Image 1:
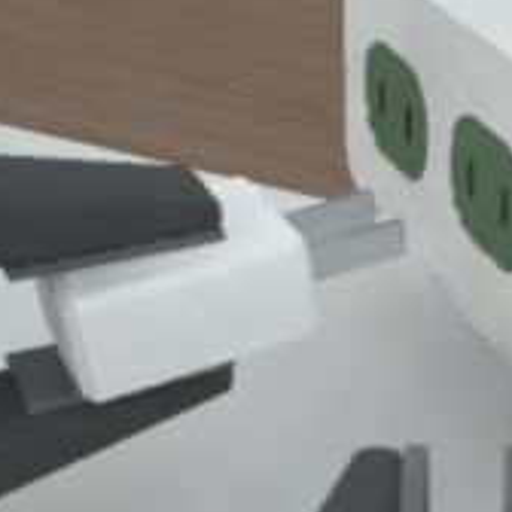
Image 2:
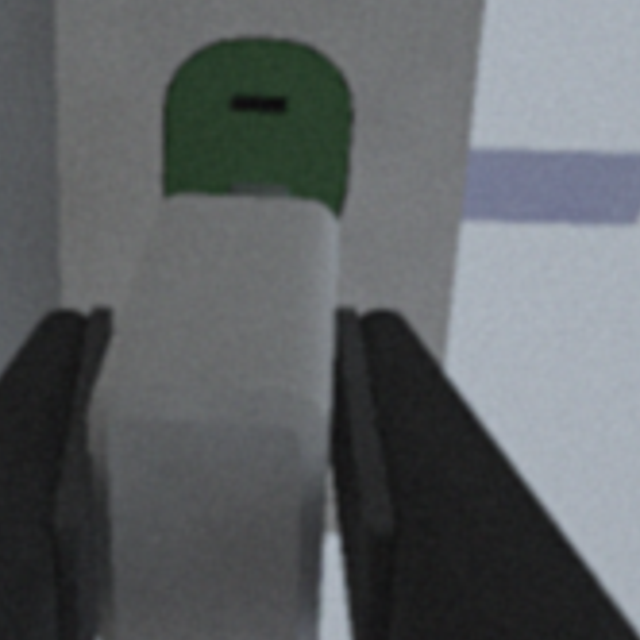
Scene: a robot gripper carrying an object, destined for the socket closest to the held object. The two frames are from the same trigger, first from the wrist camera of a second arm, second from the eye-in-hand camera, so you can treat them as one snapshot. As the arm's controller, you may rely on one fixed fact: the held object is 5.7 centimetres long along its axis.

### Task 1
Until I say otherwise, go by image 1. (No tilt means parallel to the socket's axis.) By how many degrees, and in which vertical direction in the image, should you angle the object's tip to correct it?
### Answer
5° down
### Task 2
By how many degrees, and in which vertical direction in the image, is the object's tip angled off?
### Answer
5° up
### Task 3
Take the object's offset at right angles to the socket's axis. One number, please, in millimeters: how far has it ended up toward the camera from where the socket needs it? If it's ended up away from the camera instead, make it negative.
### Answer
+2.3 mm
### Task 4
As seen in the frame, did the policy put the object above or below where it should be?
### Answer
Below
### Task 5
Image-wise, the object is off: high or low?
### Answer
Low
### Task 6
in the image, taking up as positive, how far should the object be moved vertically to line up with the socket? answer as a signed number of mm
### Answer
+1.3 mm
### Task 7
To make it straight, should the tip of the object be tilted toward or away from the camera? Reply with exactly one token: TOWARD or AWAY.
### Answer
AWAY
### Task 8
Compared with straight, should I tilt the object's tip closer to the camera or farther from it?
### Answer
Farther from the camera.
